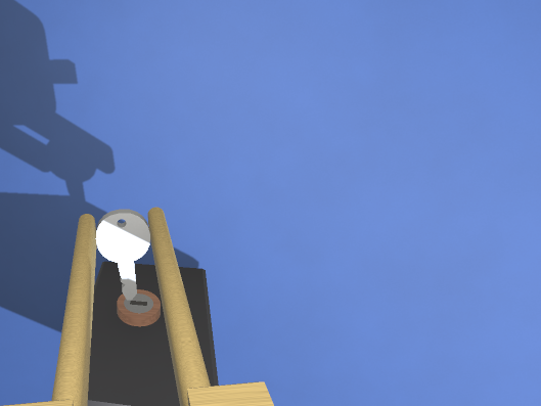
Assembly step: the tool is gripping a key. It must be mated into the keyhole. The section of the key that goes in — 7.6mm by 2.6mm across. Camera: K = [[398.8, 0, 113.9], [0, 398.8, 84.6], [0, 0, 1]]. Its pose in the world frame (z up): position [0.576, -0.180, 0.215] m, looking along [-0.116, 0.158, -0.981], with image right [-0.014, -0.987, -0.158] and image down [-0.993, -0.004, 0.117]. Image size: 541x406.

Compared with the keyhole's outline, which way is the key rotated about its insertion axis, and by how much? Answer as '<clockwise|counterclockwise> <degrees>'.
counterclockwise 9
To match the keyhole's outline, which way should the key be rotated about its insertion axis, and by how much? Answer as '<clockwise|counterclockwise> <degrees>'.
clockwise 9
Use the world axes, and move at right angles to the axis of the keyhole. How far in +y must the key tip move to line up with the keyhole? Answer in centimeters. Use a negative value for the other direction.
-0.4
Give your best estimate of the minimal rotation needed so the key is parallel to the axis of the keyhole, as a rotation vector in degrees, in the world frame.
[0, 4, -4]
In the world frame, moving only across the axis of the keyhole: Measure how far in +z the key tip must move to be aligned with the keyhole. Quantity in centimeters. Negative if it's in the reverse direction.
0.0
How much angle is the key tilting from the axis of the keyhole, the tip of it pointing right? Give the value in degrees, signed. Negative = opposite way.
+5
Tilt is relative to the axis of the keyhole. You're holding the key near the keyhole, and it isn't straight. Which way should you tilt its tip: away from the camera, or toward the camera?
toward
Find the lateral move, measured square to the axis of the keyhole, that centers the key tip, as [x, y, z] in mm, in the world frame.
[0.0, -4.3, -0.2]
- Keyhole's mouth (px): (138, 303)
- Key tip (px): (129, 298)
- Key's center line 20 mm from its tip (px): (125, 258)
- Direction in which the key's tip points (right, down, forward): [0.10, 0.98, 0.18]
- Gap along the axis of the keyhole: 0.2 cm
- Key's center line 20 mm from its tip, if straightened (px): (128, 257)
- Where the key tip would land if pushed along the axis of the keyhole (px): (129, 302)
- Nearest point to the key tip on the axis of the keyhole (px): (138, 298)
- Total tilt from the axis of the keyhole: 6°
